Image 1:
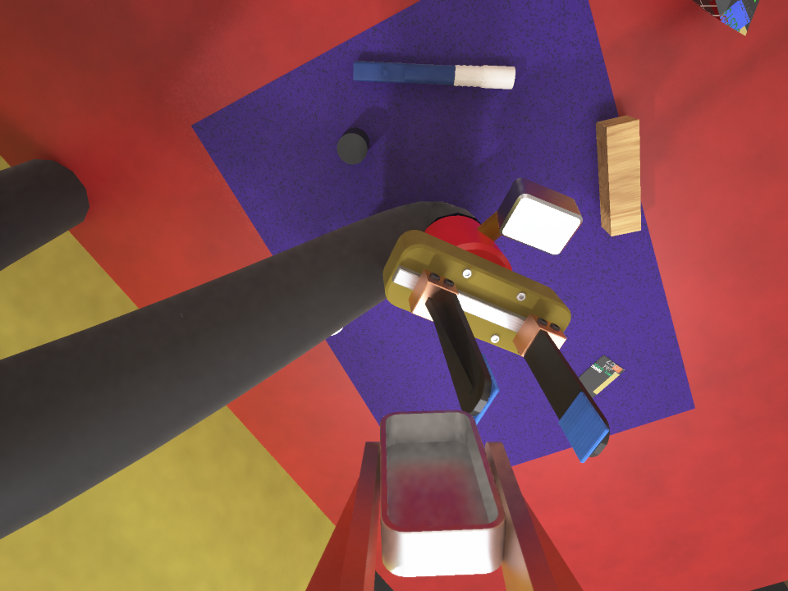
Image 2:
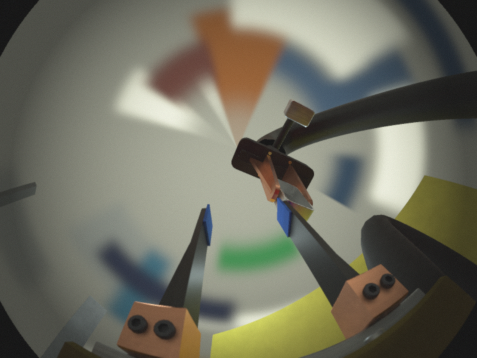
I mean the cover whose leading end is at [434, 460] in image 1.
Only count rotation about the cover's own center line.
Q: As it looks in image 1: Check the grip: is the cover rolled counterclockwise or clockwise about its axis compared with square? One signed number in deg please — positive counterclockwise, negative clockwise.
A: 3
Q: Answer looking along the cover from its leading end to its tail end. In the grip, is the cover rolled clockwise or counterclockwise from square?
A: Counterclockwise
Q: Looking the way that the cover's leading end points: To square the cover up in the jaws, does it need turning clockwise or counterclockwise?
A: Counterclockwise
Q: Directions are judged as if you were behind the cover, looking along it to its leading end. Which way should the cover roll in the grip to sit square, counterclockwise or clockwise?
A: Counterclockwise
